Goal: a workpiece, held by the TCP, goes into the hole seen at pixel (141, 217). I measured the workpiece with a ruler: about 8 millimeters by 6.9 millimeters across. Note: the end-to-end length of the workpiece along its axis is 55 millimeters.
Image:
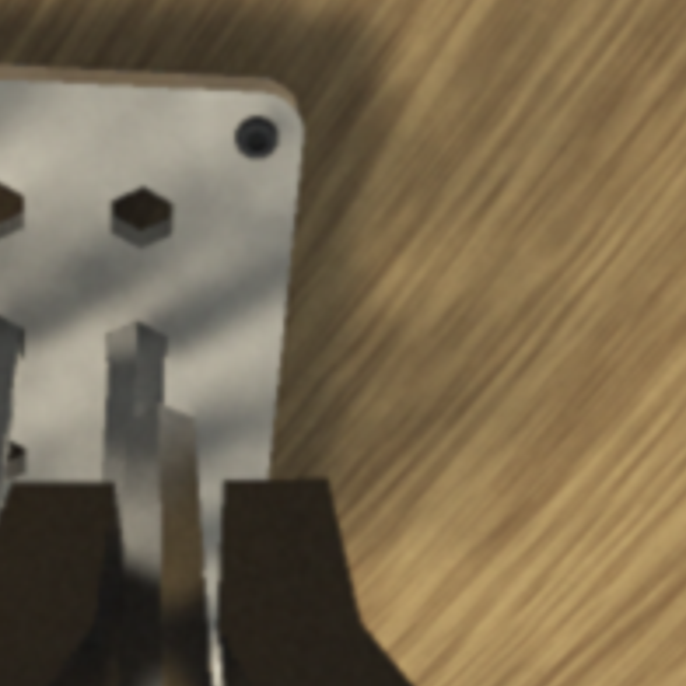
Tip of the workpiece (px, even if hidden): (162, 435)
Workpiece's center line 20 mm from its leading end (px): (163, 523)
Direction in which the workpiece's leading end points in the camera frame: [-0.07, -0.13, 0.99]
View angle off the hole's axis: 28.5°
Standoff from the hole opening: 32.4 mm
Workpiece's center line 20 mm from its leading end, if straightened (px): (163, 564)
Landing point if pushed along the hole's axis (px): (161, 277)

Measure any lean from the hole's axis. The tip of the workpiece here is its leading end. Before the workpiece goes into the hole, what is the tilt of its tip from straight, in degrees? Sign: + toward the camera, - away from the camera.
-13.4°

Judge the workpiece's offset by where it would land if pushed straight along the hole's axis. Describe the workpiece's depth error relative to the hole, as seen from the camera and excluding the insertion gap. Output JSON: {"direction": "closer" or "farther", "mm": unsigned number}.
{"direction": "farther", "mm": 8.3}

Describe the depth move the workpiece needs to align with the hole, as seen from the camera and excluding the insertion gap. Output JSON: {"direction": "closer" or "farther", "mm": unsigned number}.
{"direction": "closer", "mm": 8.3}

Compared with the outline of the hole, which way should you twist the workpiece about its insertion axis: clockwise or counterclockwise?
Twist it clockwise.

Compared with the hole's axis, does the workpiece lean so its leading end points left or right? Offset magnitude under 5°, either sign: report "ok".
ok
